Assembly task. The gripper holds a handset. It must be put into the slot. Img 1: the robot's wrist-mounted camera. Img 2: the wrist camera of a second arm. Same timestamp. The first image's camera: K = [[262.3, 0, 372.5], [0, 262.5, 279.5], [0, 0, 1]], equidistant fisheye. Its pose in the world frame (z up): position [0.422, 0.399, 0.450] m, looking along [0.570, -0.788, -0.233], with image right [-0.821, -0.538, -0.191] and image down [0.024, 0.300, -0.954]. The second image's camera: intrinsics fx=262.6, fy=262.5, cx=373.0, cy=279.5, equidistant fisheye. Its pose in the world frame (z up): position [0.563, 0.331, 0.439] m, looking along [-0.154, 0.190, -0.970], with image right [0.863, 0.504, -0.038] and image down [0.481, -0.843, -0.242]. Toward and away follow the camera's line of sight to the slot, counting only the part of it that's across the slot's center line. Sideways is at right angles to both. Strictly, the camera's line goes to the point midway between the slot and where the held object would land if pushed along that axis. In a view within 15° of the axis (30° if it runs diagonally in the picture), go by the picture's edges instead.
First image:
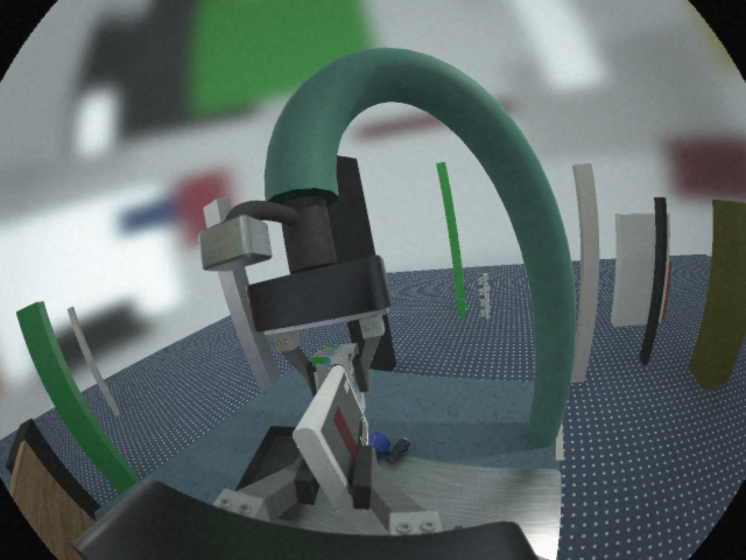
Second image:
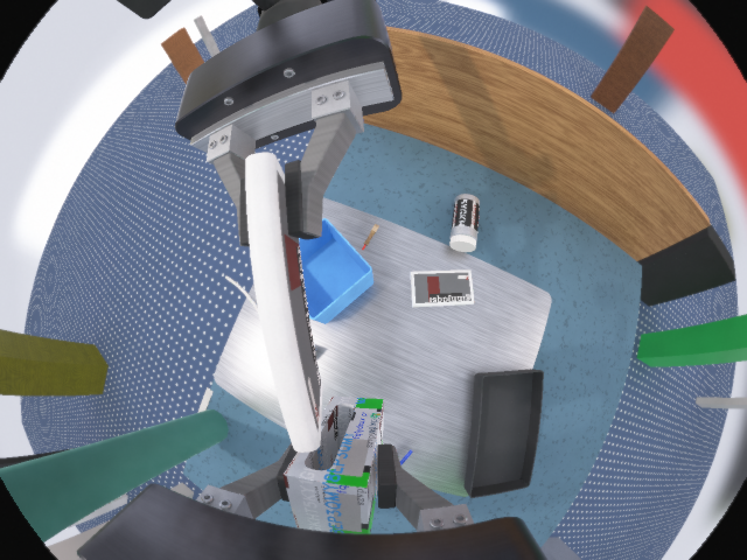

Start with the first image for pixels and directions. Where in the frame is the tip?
x=350, y=399
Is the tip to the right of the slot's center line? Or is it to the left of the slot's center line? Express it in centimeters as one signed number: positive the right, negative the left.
0.7
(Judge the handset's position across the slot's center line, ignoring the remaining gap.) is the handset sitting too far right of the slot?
yes
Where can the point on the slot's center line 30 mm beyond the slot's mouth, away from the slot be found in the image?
x=333, y=414
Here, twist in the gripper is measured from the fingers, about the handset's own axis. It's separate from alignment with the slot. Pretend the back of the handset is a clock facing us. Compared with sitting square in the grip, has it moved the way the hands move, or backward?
It has moved backward, 22°.
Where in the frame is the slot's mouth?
x=341, y=397
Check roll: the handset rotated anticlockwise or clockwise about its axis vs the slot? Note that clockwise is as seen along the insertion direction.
anticlockwise
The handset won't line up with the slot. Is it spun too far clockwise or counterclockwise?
It's spun 15° too far counterclockwise.
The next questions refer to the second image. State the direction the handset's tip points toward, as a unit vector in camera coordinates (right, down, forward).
[0.12, 0.99, 0.06]
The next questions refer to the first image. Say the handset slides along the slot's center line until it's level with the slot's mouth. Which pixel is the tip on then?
x=352, y=393
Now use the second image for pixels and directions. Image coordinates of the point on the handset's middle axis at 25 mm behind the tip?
x=299, y=365
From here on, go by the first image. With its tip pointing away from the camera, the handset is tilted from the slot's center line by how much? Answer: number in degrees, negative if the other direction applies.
7
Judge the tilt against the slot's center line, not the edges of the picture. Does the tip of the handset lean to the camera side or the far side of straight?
It leans to the far side, by 7°.
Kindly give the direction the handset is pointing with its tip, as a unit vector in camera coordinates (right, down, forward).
[0.00, 0.08, 1.00]
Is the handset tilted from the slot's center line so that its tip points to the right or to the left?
left
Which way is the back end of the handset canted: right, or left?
It's canted right.
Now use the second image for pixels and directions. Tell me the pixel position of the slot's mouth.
x=334, y=431
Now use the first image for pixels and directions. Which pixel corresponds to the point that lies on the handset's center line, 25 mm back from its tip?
x=347, y=412
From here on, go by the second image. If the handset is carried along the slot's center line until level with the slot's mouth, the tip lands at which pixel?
x=312, y=432
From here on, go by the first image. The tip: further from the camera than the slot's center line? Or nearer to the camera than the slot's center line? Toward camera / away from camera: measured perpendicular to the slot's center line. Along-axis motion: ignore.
nearer
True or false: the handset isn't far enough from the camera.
True
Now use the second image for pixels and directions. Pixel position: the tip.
x=310, y=412
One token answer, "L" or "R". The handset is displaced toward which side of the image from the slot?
L
